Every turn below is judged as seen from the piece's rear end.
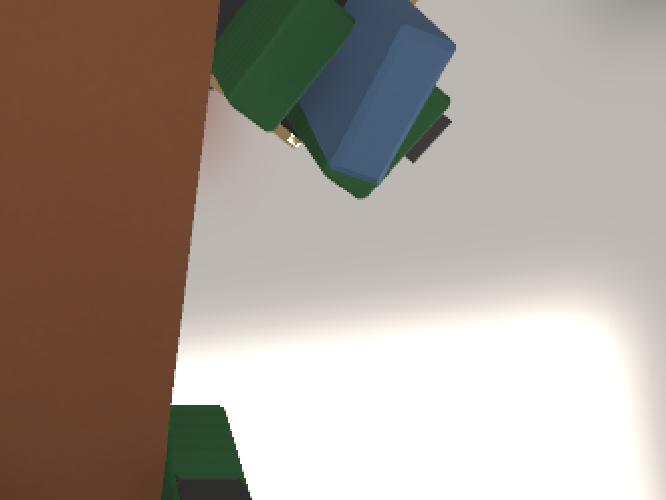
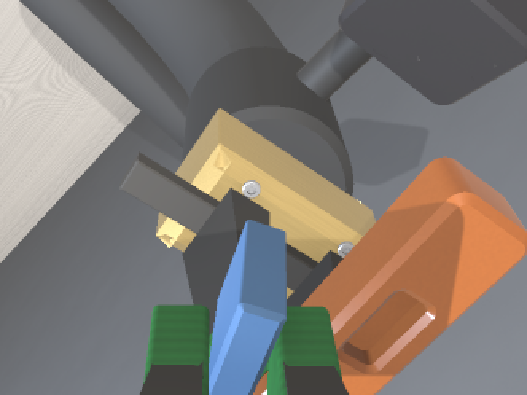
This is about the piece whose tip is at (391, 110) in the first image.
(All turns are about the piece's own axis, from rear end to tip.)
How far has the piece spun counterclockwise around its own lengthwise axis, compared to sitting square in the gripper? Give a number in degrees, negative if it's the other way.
-16
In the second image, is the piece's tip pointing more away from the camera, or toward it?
away
